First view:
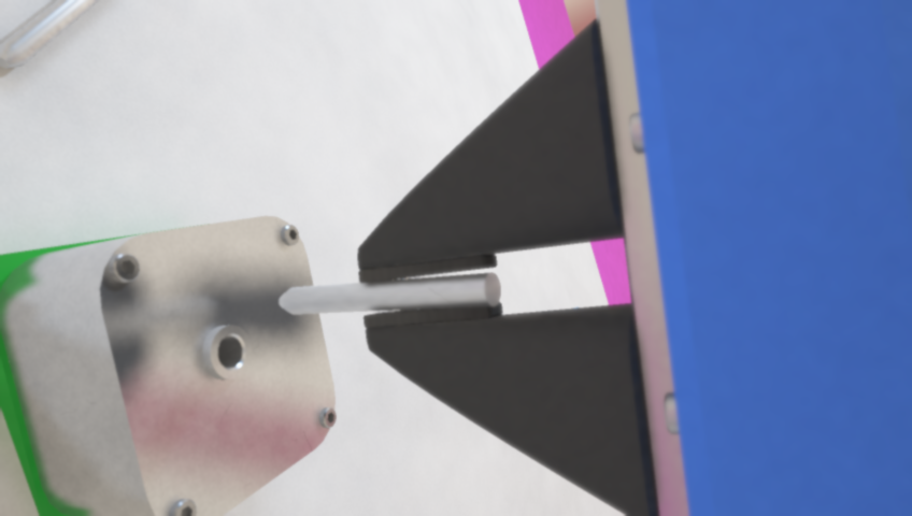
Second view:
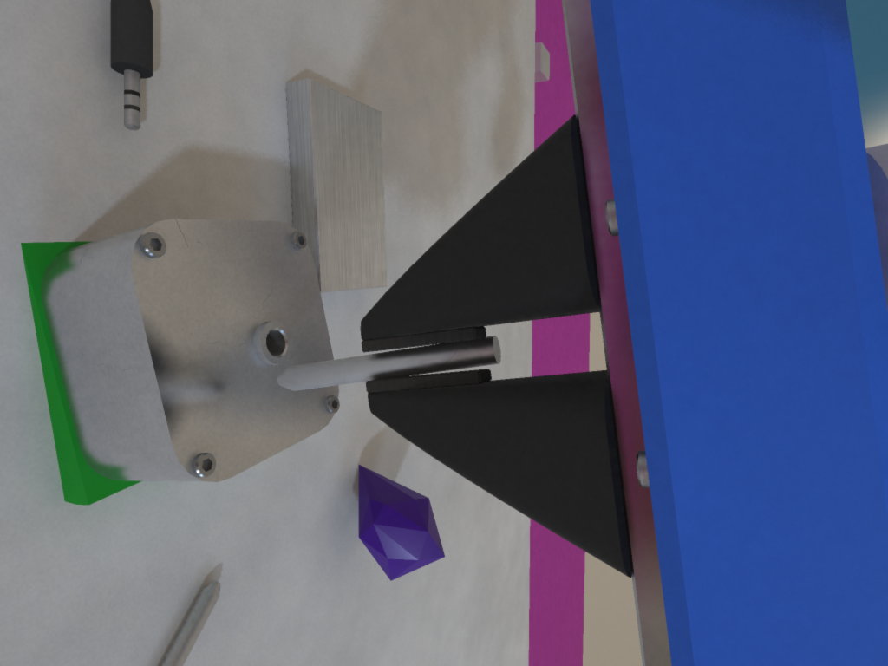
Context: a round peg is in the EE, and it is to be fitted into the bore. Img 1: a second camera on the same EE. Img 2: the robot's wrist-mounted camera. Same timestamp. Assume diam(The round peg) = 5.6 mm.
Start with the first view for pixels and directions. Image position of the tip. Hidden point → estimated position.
x=283, y=301
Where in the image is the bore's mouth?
x=232, y=352
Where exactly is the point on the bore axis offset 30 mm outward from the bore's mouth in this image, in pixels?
x=352, y=344
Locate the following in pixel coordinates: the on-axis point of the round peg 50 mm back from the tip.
x=489, y=289
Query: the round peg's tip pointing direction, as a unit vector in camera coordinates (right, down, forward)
[-0.83, 0.08, 0.55]
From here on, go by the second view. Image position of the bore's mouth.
x=277, y=342
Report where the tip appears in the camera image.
x=281, y=380
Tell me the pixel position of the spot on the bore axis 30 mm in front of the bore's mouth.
x=378, y=328
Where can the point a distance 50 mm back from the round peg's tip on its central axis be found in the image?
x=493, y=350
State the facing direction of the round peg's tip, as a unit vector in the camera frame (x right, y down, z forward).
[-0.93, 0.15, 0.33]
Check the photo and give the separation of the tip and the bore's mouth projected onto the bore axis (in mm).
7.7 mm
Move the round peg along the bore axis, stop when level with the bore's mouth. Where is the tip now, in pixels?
x=256, y=382
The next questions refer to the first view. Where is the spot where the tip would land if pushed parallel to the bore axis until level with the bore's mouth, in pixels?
x=256, y=304
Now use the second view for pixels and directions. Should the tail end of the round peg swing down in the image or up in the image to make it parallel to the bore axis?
down
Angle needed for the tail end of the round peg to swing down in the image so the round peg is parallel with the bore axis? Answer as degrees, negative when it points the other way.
+2
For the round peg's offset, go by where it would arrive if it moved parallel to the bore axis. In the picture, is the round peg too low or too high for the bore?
It's too low in the picture.
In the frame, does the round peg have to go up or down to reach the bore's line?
It has to go up in the frame.
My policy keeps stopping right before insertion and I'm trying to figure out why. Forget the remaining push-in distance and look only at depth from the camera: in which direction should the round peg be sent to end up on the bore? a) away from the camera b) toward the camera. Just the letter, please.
a
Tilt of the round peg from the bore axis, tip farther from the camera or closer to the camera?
closer
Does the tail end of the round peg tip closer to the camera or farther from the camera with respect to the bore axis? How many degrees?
farther, 7°
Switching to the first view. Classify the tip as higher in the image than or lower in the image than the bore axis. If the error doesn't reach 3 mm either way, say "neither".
higher
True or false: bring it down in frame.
True
